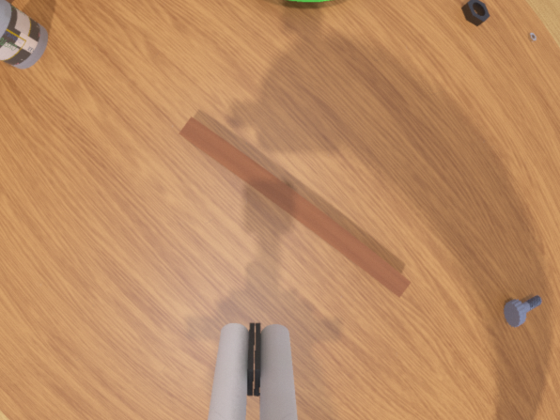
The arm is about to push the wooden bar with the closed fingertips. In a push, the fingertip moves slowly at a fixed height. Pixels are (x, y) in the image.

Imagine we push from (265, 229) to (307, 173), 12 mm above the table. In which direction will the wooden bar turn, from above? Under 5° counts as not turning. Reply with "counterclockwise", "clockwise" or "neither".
clockwise
